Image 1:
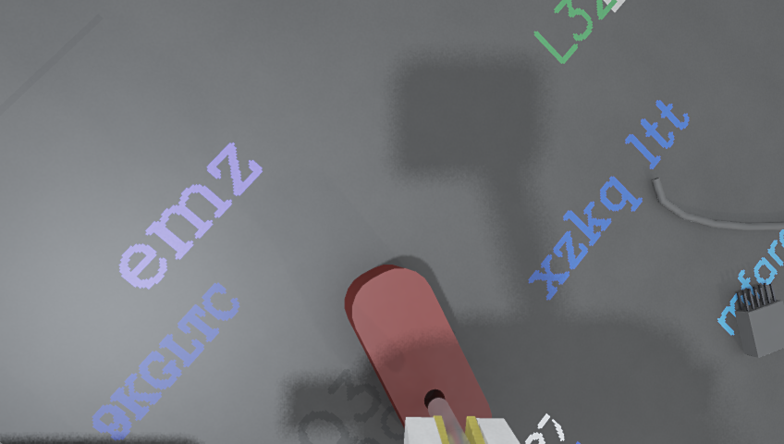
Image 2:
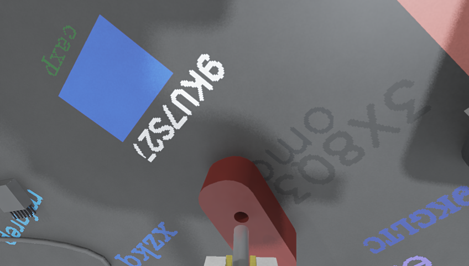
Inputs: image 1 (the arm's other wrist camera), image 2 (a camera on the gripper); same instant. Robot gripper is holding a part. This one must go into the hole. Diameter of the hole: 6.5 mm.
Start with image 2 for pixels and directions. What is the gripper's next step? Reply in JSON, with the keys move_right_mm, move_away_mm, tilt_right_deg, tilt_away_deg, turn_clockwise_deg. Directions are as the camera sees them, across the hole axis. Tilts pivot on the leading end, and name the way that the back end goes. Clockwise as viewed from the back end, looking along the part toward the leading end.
{"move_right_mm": -1.0, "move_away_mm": 0.2, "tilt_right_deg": -8, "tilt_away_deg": 1, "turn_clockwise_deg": 0}
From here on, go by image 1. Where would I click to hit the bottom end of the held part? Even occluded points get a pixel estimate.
(438, 408)
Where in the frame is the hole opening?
(434, 400)
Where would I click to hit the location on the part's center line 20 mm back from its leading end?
(451, 435)
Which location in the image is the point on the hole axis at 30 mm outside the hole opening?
(471, 439)
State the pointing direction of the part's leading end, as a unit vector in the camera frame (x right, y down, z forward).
[-0.08, 0.01, 1.00]
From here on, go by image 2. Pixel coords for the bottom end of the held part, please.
(241, 229)
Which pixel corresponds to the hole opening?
(241, 217)
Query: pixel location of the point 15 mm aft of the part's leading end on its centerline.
(241, 260)
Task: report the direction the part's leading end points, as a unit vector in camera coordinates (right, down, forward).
[0.03, -0.50, 0.86]
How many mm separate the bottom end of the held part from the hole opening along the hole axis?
6.8 mm
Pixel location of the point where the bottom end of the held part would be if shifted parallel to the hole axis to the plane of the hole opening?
(243, 217)
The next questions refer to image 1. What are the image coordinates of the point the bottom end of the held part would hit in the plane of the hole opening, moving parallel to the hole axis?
(431, 400)
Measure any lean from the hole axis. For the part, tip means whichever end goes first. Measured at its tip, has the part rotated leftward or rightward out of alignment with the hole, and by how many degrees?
Rightward, 8.0°
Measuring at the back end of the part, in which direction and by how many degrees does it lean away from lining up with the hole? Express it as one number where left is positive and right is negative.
+8.0°
